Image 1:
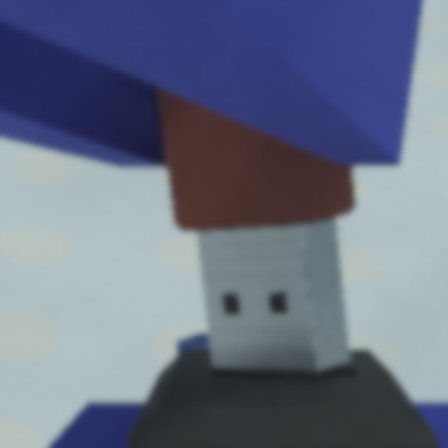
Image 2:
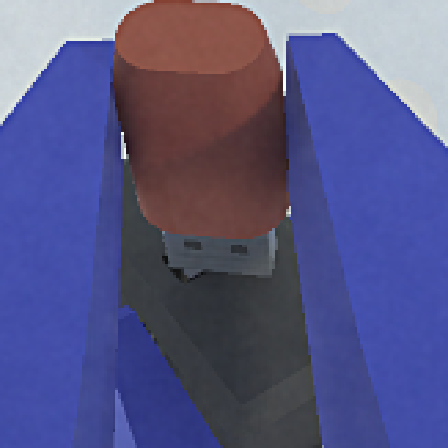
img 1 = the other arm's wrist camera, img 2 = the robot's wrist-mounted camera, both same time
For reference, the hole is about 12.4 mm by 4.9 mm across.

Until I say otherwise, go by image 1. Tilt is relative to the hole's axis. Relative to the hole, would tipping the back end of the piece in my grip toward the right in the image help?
Yes
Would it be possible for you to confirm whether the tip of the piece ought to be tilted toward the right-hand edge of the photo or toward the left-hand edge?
It ought to be tilted toward the left-hand edge.
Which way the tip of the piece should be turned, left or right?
It should be turned to the left.
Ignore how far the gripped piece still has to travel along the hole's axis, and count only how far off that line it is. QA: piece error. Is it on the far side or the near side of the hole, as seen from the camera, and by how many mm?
Near side, 2.1 mm
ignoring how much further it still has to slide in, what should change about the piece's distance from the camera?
make it farther
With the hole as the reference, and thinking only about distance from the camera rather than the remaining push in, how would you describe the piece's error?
Closer to the camera than the target
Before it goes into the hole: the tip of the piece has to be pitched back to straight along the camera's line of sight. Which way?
Toward the lens
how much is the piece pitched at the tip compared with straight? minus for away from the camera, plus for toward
-2°
